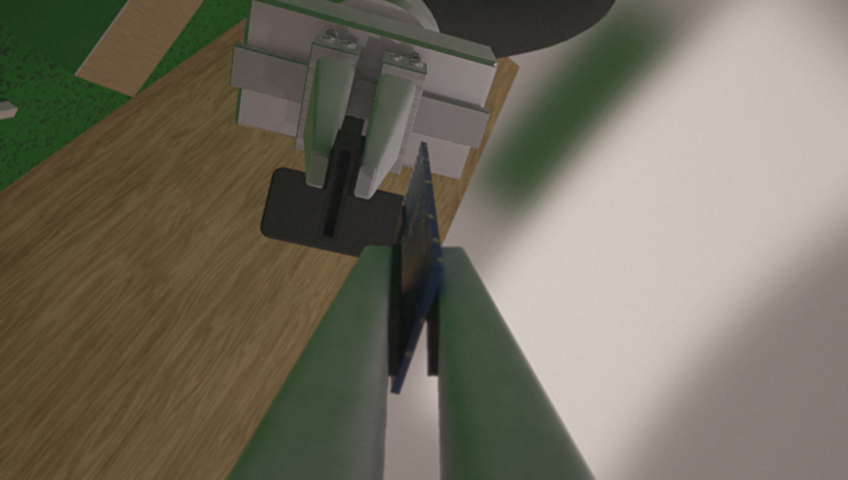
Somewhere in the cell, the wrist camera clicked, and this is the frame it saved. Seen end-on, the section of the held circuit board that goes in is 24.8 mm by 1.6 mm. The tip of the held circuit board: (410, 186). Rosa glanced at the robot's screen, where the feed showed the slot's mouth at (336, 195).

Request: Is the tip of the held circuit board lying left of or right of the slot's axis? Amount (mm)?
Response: 19 mm right

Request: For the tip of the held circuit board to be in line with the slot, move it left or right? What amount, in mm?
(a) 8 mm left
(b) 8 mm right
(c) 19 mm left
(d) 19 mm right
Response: c

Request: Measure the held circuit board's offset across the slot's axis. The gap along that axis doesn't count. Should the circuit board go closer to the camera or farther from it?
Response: Farther

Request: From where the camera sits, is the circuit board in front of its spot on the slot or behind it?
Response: in front

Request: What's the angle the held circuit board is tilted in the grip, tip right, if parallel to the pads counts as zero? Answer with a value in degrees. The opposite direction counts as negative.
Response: -1

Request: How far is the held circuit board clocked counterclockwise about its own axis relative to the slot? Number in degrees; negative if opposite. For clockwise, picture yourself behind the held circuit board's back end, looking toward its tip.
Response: -1

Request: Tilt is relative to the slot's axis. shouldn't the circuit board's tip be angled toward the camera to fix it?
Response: yes

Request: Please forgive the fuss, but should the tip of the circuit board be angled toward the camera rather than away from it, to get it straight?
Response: Yes

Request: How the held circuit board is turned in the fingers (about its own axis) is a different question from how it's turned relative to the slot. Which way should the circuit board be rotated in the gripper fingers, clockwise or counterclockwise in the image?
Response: Counterclockwise

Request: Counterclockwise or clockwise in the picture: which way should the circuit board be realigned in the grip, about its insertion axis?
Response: counterclockwise

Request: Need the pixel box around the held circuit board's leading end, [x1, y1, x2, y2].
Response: [395, 140, 427, 228]

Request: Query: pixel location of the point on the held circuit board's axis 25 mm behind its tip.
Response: (411, 226)

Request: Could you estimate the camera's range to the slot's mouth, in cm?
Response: 15.4 cm

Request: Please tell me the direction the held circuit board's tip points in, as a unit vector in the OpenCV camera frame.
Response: [-0.04, -0.43, 0.90]

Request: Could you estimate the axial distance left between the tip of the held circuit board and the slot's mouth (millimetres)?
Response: 2

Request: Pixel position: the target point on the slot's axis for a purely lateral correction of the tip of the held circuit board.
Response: (335, 198)

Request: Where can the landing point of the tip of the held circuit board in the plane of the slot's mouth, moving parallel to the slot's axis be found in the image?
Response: (410, 183)
